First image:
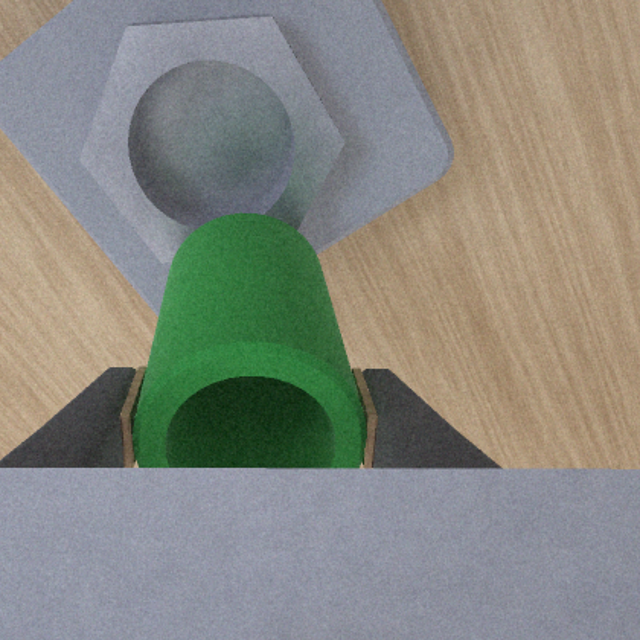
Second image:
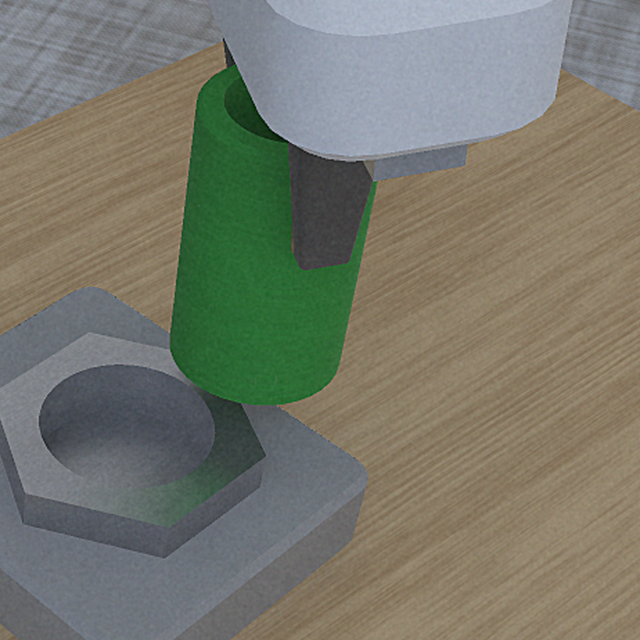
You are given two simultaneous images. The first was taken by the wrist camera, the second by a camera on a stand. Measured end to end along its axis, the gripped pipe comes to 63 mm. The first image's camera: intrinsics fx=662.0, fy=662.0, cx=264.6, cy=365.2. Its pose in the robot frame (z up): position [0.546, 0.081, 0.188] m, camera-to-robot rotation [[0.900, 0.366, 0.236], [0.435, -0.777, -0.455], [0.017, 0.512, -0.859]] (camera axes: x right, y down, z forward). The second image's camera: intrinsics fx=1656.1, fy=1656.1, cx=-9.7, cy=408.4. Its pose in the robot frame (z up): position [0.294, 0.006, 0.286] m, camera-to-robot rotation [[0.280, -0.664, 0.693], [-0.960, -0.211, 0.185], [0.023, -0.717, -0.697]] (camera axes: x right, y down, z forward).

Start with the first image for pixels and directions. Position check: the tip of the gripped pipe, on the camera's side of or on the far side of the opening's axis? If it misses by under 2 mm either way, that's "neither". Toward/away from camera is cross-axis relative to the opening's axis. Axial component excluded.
far side
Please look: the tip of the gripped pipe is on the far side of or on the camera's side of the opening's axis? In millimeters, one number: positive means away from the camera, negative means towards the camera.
29
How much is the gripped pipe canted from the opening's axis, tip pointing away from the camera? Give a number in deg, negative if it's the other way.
1
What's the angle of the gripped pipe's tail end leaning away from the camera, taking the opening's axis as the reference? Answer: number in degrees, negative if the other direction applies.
-1
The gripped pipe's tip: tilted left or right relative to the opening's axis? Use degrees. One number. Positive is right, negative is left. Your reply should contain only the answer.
-1
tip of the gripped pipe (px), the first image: [246, 289]
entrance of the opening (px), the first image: [211, 151]
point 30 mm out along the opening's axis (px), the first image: [203, 187]
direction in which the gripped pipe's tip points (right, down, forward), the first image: [-0.04, -0.51, 0.86]
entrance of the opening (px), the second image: [126, 424]
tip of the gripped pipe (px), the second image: [254, 347]
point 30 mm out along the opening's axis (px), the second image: [138, 321]
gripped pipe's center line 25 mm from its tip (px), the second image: [268, 257]
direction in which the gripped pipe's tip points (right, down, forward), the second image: [-0.01, 0.73, 0.68]
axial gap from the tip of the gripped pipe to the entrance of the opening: 12 mm
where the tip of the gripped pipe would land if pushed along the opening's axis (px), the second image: [247, 387]
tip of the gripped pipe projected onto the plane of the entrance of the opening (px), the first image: [246, 269]
